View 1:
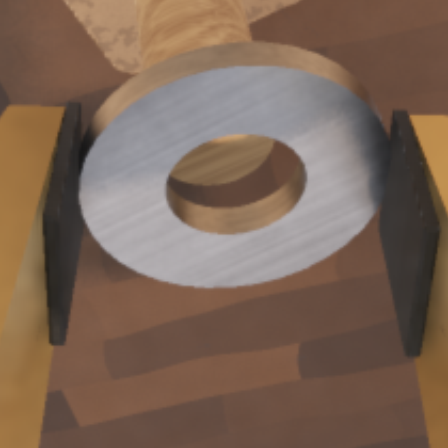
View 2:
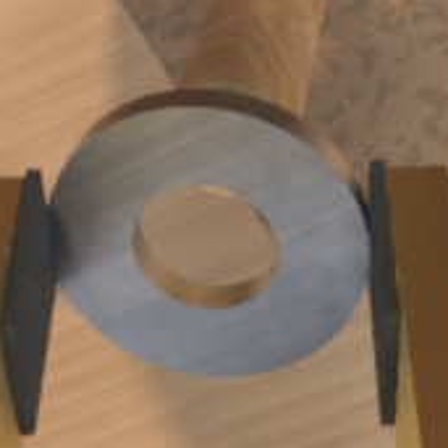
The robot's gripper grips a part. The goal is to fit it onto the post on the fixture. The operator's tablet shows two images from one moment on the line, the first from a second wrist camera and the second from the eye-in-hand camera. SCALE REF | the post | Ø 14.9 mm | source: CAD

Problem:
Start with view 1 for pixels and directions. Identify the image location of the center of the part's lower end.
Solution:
(231, 160)
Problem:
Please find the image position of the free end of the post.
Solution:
(213, 142)
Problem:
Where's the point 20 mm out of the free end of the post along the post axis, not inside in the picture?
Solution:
(237, 269)
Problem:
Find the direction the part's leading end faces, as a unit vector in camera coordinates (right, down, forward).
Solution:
[-0.08, -0.65, 0.75]
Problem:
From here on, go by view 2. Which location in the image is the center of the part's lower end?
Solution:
(212, 226)
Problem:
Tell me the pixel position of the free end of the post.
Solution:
(228, 139)
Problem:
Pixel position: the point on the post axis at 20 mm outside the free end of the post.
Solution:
(198, 245)
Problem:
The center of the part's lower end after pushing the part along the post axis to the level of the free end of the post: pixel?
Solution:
(224, 181)
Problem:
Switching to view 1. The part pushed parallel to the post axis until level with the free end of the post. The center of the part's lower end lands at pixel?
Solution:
(220, 107)
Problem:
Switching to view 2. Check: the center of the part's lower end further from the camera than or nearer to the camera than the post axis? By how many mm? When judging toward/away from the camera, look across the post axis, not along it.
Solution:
further, 5.5 mm
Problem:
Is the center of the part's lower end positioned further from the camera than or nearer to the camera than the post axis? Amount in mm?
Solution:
further, 5.5 mm
